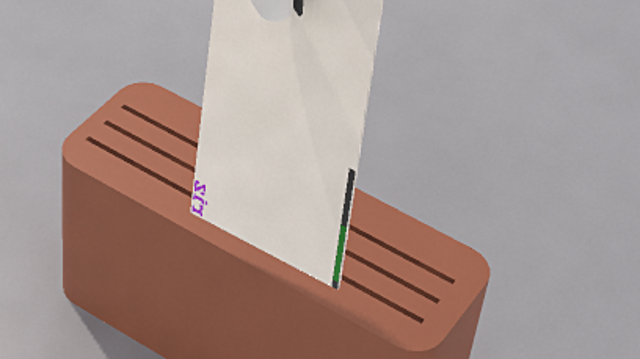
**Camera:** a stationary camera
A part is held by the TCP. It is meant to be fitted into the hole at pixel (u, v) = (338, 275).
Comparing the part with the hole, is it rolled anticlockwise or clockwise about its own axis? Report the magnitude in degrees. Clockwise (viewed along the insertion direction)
clockwise, 9°
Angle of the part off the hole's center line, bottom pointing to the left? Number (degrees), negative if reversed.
0
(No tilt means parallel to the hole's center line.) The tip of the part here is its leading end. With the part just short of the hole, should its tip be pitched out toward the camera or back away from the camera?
Back away from the camera
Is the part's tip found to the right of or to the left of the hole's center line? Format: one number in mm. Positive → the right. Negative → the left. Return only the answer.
-22
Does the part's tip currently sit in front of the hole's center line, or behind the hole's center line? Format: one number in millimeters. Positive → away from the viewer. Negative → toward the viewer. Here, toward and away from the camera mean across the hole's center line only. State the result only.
-5
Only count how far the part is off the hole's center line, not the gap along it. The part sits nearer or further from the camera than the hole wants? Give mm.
Nearer, 5 mm.
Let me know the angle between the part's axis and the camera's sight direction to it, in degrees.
62°
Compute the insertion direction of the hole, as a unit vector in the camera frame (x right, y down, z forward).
[-0.07, 0.74, 0.67]
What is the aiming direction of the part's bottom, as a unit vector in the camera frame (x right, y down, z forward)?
[-0.11, 0.92, 0.38]
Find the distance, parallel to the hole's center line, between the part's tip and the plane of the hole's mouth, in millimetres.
12 mm
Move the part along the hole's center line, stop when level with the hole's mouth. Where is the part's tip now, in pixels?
(259, 278)
